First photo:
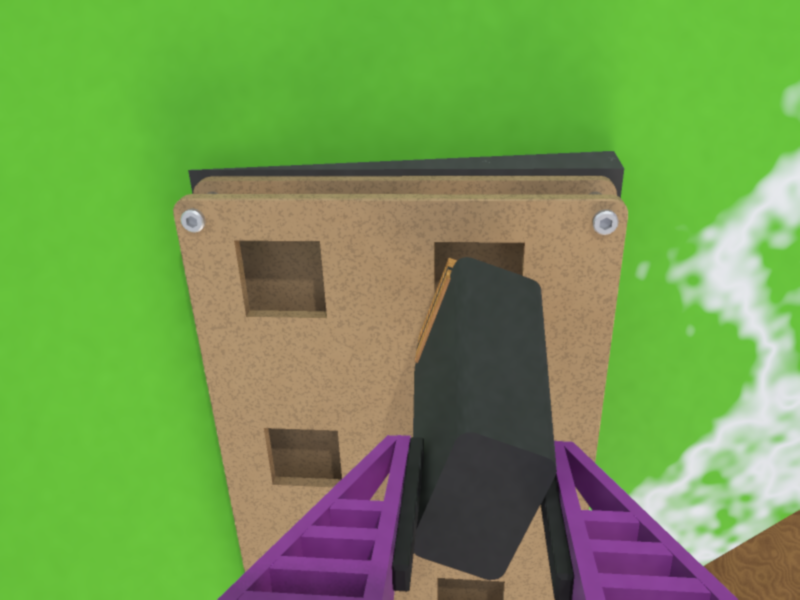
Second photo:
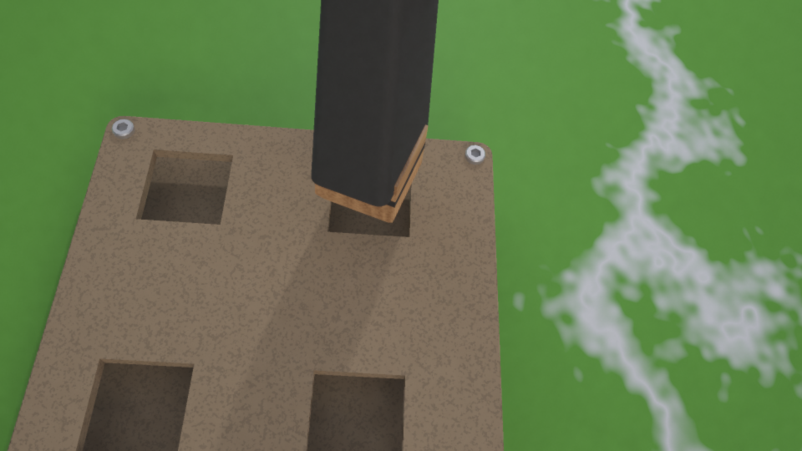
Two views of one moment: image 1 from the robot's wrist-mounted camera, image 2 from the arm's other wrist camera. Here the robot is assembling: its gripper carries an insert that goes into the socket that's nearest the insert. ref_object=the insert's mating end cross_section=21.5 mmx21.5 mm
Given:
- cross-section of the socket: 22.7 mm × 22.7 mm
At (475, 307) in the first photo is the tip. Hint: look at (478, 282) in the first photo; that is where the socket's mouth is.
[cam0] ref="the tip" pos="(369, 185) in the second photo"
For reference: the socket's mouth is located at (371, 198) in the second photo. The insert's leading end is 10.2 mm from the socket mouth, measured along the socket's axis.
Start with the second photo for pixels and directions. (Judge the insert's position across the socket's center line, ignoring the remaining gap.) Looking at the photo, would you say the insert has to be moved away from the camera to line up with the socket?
Yes
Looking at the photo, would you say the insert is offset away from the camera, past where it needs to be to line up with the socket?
No
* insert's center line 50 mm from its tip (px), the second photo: (380, 34)
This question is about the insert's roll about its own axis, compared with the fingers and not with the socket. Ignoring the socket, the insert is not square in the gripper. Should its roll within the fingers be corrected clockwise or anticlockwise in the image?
Anticlockwise
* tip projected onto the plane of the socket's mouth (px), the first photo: (475, 288)
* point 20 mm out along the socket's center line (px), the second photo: (373, 160)
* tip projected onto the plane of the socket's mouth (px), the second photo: (368, 203)
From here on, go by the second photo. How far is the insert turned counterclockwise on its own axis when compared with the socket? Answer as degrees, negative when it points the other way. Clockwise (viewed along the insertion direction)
-20
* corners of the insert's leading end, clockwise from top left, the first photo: (453, 261), (524, 286), (496, 350), (428, 326)
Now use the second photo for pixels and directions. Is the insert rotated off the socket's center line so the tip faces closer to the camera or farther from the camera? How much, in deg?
closer, 7 degrees
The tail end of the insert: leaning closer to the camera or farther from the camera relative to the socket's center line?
farther
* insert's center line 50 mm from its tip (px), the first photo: (478, 411)
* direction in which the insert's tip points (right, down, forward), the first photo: [0.09, -0.36, 0.93]
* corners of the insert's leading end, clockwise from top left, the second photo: (351, 150), (412, 172), (388, 222), (323, 198)
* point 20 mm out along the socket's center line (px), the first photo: (478, 320)
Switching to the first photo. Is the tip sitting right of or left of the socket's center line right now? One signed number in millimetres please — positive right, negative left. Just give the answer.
-1
